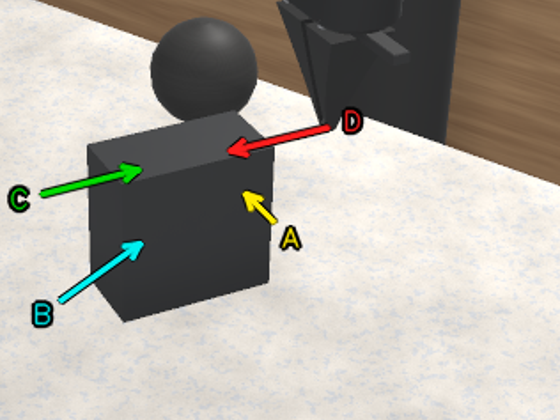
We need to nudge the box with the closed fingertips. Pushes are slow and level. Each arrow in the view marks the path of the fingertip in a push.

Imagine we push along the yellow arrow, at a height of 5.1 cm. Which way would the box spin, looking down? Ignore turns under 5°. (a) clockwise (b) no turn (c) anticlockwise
c
